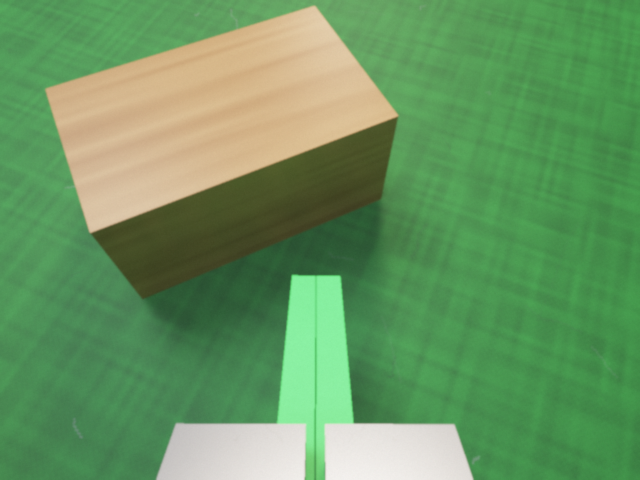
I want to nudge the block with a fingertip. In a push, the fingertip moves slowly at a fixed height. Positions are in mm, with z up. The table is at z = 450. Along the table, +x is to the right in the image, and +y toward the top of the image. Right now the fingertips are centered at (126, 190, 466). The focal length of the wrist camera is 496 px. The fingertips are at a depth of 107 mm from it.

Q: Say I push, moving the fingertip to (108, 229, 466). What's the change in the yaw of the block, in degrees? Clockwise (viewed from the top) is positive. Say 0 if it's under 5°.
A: 0

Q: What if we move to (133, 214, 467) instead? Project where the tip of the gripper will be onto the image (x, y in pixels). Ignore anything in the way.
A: (344, 222)

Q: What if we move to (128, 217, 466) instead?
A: (325, 210)

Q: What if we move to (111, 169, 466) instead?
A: (238, 421)

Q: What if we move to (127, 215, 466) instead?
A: (319, 217)

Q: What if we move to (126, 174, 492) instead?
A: (315, 354)

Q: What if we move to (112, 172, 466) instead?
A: (241, 401)

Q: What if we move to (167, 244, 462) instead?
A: (464, 138)

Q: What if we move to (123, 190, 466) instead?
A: (302, 315)
